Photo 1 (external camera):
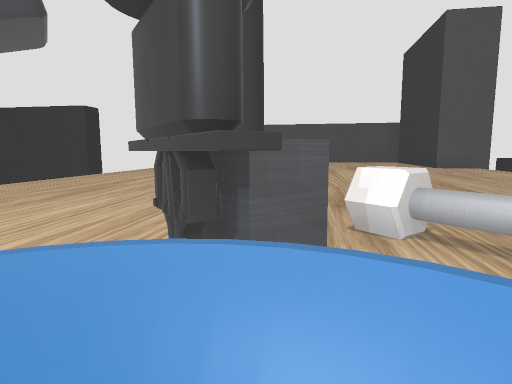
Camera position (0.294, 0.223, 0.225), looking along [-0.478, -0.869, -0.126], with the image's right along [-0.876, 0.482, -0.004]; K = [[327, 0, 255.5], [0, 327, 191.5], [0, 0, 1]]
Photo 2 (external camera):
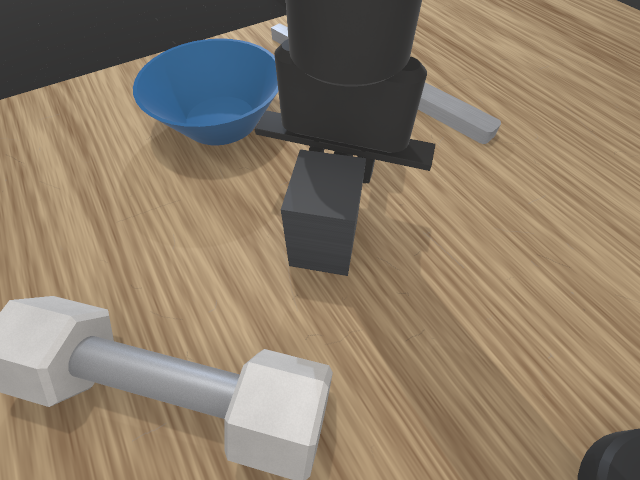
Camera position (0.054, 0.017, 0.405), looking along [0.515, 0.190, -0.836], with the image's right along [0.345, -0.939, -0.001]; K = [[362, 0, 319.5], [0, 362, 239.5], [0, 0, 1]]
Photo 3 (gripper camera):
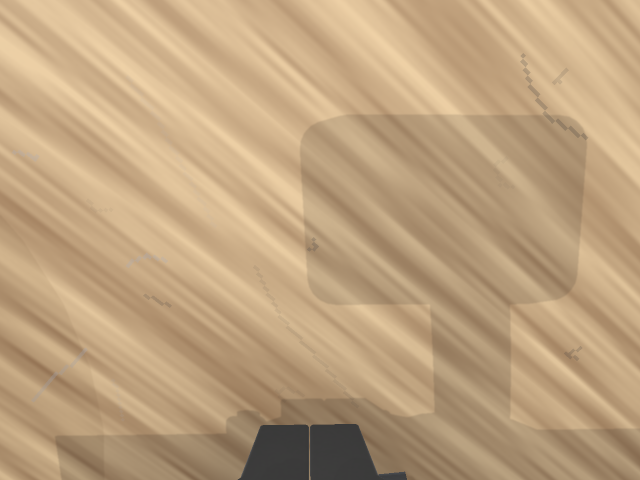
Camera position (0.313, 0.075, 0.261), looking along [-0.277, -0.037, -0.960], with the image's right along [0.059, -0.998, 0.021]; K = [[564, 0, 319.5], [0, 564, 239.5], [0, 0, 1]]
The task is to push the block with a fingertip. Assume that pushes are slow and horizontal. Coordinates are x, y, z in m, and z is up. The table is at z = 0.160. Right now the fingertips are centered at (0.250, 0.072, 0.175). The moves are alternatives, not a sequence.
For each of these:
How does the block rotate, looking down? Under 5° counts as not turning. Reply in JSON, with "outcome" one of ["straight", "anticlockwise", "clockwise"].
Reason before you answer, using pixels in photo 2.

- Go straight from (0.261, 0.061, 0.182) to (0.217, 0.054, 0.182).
Center of mass: (325, 215)
Path: (357, 176) to (349, 219)
Looking along the push, its line passes 0.017 m left of the center of mass.
Pushing on the left turns it clockwise.
Answer: {"outcome": "clockwise"}

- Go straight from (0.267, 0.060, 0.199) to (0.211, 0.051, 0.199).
Center of mass: (325, 215)
Path: (361, 157) to (351, 211)
Looking along the push, its line passes 0.019 m left of the center of mass.
Pushing on the left turns it clockwise.
Answer: {"outcome": "clockwise"}
